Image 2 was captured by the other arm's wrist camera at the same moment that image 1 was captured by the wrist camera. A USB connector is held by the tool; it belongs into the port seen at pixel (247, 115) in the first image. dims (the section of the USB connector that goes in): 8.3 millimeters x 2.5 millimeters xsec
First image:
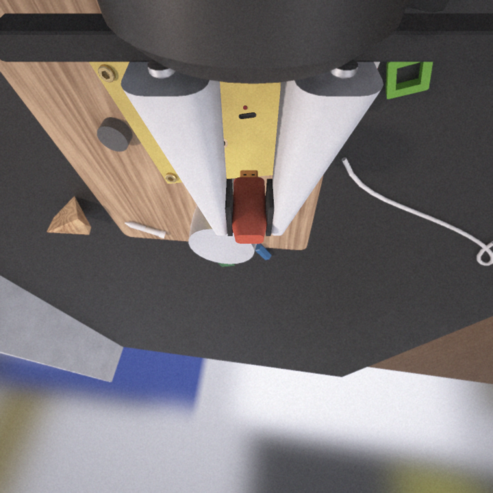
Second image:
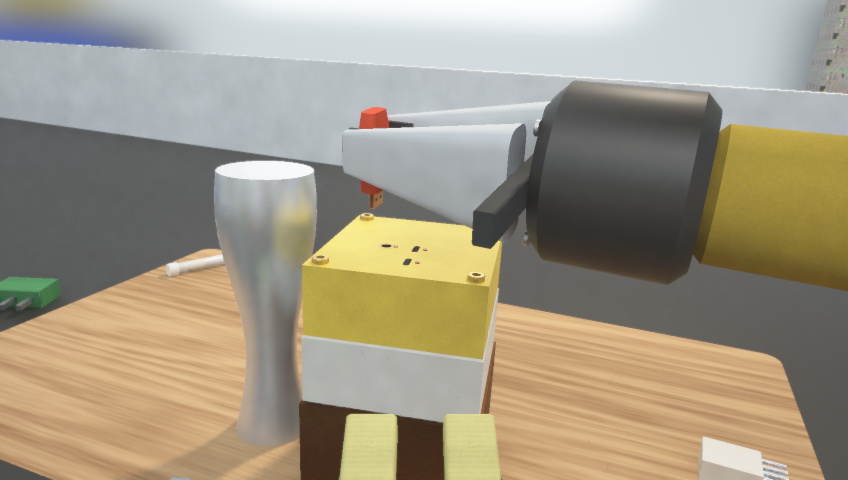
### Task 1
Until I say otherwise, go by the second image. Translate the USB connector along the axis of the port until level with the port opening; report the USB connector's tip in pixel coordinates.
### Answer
[374, 258]
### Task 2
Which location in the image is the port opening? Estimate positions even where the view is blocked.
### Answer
[407, 261]
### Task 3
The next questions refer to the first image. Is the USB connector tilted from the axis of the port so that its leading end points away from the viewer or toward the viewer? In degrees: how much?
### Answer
away, 2.3°
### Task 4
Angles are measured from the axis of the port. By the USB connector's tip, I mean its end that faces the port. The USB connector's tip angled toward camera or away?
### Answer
away
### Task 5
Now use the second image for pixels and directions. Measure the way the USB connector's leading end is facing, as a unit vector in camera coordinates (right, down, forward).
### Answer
[-0.01, 0.90, 0.43]
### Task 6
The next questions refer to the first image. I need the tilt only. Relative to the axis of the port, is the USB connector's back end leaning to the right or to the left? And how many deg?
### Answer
right, 7.1°
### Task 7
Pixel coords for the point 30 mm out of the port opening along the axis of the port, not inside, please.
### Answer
[238, 161]
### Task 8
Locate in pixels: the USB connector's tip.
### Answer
[249, 171]
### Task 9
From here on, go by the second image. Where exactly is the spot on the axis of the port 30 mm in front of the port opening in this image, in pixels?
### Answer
[410, 188]
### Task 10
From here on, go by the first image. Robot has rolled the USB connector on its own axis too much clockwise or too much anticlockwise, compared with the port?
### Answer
clockwise
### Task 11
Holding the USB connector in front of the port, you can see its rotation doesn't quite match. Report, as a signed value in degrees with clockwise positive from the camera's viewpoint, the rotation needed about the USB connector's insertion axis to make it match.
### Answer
-13.4 degrees
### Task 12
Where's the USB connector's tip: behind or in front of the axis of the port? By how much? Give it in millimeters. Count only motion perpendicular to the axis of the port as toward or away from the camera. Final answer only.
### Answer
behind, 12.4 mm
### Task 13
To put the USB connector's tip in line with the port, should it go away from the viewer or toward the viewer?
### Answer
toward
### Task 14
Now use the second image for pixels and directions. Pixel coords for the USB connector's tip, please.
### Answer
[375, 205]
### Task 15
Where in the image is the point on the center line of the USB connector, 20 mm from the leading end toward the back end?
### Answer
[374, 156]
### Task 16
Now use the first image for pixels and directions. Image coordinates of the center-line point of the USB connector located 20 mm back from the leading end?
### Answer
[249, 205]
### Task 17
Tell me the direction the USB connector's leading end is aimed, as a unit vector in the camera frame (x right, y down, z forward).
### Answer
[0.00, -0.85, 0.53]
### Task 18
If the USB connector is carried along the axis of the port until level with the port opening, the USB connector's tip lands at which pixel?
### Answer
[254, 140]
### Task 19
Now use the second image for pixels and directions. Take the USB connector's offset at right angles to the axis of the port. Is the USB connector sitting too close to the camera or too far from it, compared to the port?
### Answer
Too far
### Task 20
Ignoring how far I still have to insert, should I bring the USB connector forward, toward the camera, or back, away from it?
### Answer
I should bring it forward.
